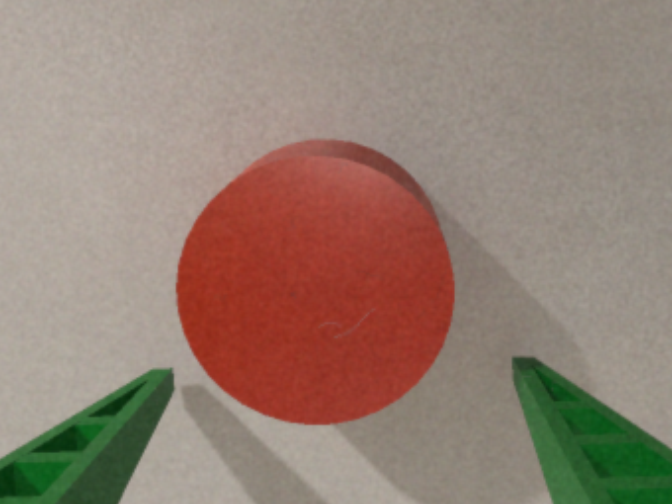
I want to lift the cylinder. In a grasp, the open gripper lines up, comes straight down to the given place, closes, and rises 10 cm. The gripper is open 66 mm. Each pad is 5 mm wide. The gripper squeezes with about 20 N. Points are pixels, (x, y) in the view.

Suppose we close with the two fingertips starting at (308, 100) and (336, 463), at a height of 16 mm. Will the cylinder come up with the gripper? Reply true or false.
true
